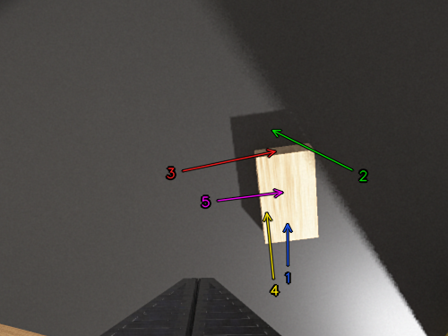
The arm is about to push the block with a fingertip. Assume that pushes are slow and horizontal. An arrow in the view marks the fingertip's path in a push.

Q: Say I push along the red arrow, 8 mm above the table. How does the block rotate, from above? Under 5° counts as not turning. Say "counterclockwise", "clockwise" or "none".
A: clockwise
